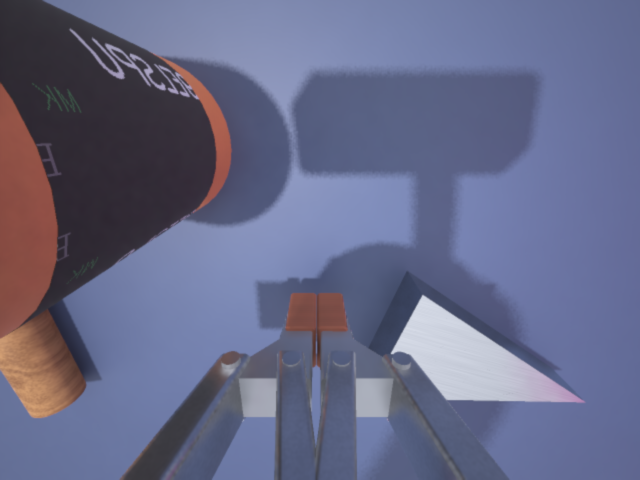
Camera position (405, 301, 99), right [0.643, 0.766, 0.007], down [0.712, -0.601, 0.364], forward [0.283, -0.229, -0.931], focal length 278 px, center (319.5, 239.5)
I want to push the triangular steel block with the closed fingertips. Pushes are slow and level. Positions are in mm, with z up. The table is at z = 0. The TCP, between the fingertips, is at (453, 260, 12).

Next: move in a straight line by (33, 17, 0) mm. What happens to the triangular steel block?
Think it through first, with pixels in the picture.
The push goes from (316, 311) to (405, 341).
In the picture, it goes mostly right.
The center of mass is at (450, 351). Projected to the push's height, it's at (453, 357).
The push's line passes through the center of mass.
Pushing right, through the center of mass, slides it with almost no turn.
Answer: It slides along with almost no turn.
